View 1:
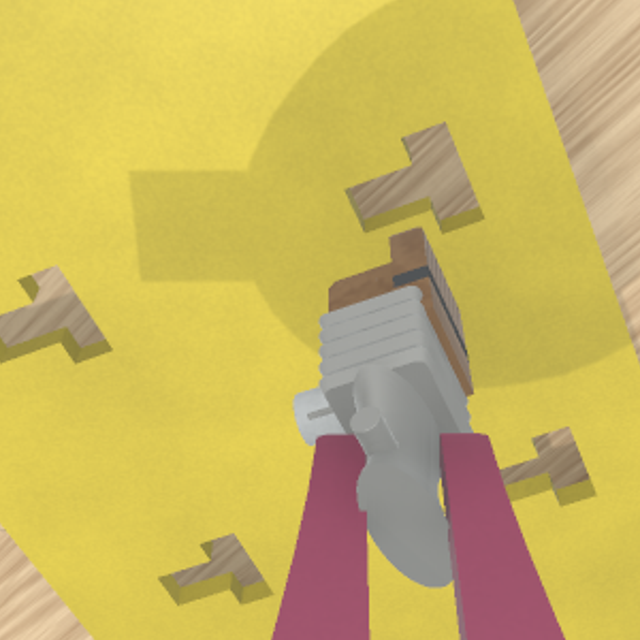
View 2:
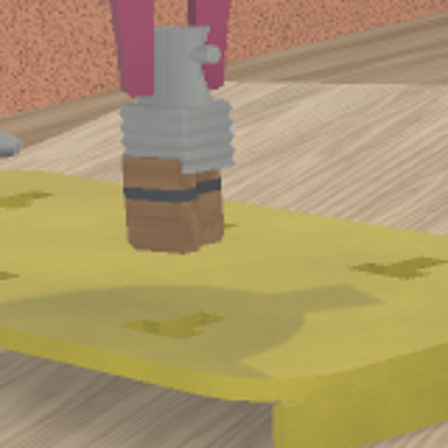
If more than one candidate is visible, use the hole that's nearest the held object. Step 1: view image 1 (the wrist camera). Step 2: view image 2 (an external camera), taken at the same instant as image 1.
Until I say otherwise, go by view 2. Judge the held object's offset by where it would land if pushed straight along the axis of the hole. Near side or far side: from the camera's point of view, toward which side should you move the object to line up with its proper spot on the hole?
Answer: Near side

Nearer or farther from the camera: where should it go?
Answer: nearer

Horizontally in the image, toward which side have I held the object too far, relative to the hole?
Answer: The right.

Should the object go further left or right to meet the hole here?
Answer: left

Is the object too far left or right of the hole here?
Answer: right

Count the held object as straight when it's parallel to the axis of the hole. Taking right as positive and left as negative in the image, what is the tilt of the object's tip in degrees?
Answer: 1.8°

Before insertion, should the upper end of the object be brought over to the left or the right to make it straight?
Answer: right

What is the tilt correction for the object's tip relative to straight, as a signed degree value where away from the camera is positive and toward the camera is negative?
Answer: +3.3°

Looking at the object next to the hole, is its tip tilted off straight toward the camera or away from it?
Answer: Its tip is tilted off toward the camera.
